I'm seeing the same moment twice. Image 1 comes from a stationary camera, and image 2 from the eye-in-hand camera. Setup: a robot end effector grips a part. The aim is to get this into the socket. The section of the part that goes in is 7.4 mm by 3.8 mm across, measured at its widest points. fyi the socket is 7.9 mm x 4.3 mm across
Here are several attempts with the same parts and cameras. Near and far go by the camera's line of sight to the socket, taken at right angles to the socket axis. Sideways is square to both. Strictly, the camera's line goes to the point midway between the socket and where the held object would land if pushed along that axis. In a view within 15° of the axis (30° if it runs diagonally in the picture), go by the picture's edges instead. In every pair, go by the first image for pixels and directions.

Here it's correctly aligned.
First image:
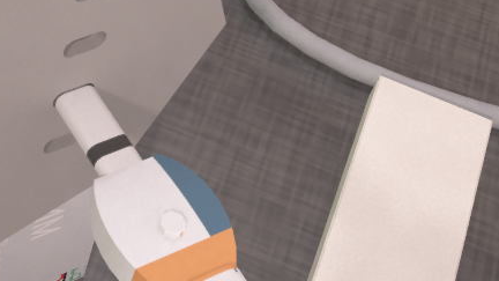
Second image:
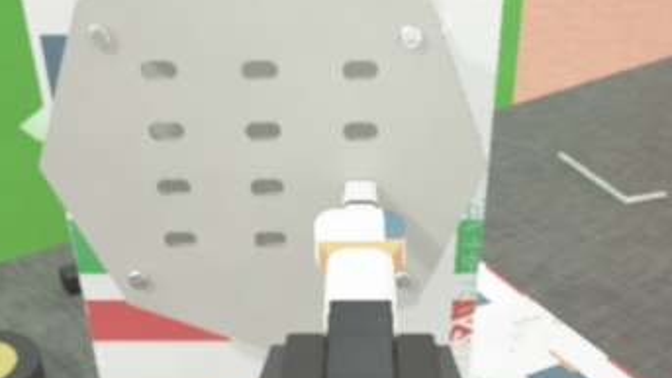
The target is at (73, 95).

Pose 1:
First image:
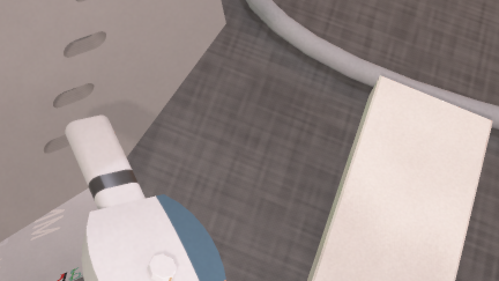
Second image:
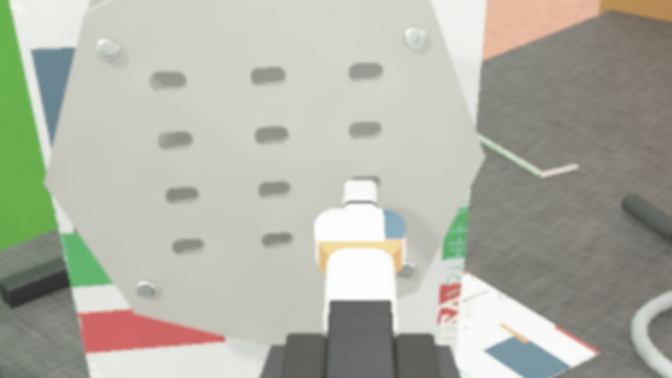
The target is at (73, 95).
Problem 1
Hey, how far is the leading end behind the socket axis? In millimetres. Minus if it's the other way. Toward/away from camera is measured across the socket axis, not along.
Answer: -3.2
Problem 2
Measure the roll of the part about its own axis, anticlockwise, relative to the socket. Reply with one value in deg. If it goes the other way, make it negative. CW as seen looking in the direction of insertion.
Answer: 0
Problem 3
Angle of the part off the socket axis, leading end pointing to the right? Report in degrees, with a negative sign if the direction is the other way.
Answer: 8
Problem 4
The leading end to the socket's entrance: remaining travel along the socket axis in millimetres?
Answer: 7.4 mm

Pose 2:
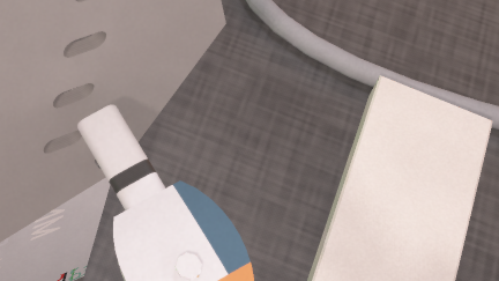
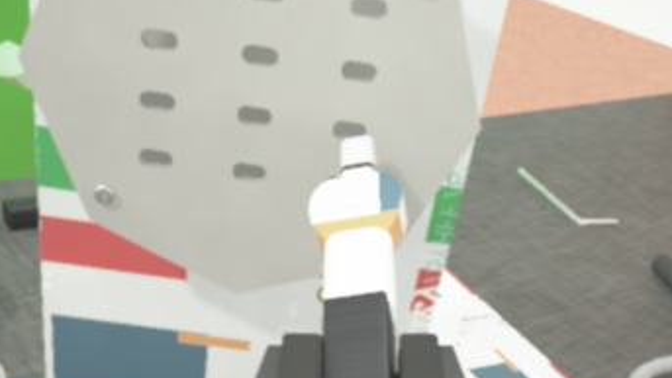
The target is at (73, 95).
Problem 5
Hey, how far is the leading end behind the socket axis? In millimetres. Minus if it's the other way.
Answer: 2.1
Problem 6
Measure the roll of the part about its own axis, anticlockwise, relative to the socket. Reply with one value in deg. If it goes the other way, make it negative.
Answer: 20
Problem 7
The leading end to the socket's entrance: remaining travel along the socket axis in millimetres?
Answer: 4.3 mm

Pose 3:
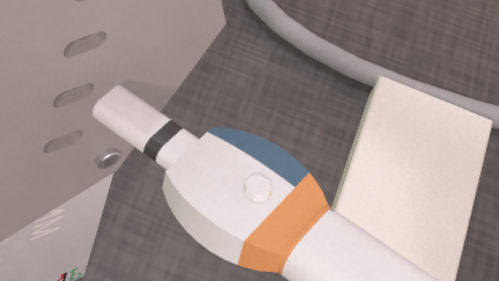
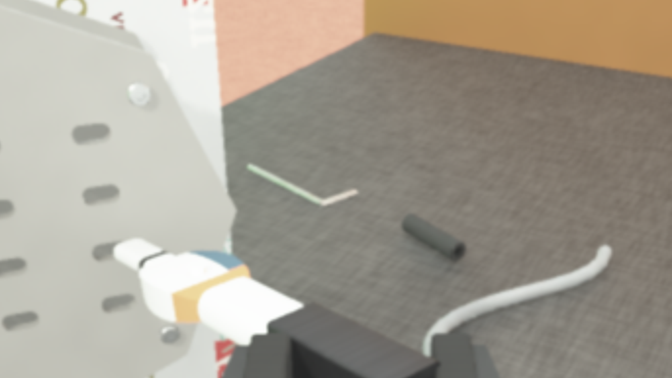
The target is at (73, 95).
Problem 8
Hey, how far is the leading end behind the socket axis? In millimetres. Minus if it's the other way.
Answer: -0.1
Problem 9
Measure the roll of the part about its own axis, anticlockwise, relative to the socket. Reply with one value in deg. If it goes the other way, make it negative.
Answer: 1
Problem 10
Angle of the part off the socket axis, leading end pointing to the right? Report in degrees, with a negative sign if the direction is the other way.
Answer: -20
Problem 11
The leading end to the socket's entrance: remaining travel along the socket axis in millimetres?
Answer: 4.1 mm

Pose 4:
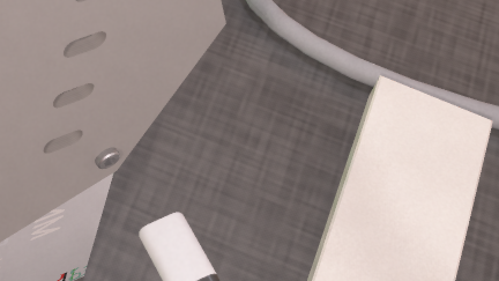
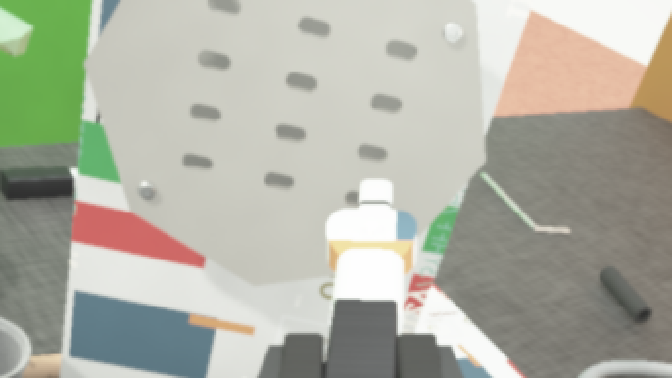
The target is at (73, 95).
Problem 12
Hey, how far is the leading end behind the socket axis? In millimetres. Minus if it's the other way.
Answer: -2.8
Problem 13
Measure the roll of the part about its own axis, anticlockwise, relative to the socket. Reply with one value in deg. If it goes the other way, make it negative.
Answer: 15
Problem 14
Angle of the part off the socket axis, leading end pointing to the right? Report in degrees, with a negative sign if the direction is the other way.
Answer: 4
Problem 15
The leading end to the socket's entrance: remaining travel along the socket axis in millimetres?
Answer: 27.8 mm

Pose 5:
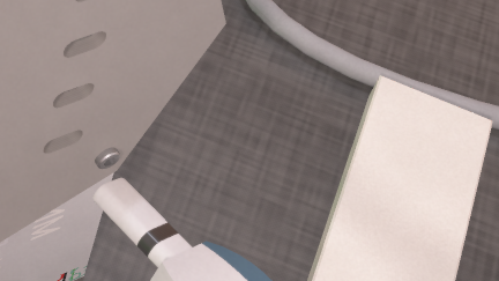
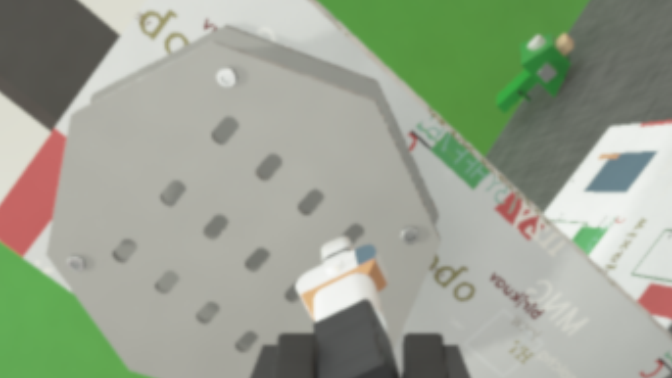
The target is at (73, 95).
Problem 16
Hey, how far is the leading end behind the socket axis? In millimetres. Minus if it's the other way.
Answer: 8.5
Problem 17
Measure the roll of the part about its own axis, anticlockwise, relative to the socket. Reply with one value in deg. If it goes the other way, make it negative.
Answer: -23
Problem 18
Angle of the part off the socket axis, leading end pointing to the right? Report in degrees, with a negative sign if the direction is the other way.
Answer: -11
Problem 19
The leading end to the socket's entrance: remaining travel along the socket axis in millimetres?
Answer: 13.5 mm
